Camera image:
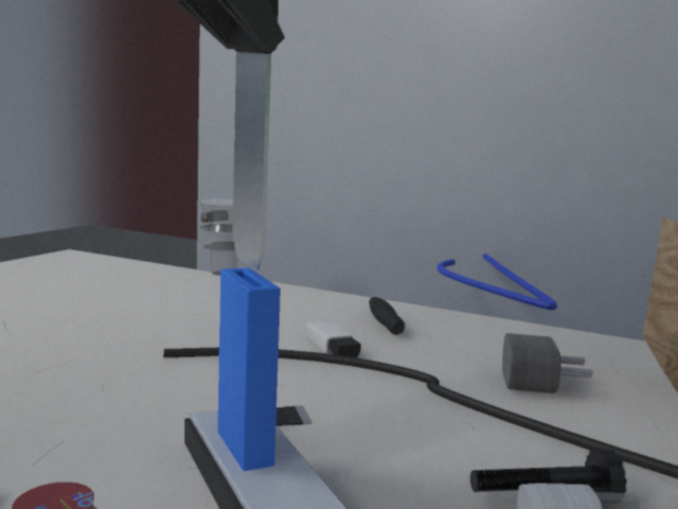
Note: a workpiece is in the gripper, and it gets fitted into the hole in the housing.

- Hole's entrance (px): (249,277)
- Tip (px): (247,263)
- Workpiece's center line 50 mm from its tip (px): (251,123)
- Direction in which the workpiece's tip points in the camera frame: [-0.06, 0.96, 0.26]
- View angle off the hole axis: 77 degrees
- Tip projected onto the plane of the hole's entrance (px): (247,274)
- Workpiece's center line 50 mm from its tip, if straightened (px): (251,122)
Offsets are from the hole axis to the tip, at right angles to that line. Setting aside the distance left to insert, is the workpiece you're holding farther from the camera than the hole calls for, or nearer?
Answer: Farther
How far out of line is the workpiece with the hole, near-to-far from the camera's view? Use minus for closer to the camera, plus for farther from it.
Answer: +5.4 mm
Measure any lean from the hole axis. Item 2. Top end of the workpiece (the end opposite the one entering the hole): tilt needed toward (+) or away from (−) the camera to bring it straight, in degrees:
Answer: -5°
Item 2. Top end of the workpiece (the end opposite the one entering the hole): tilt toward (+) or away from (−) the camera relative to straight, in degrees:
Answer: 5°
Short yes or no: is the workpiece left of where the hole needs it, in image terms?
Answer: Yes
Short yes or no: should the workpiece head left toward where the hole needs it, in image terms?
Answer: No
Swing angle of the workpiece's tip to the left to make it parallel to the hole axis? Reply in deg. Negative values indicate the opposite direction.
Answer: 0
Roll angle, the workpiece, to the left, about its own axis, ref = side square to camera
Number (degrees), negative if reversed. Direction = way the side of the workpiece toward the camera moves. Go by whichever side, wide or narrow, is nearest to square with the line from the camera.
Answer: -26
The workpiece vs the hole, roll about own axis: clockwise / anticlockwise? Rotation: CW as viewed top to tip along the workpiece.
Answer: Anticlockwise
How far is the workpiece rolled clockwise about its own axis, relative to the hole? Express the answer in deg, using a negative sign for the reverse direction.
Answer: -8
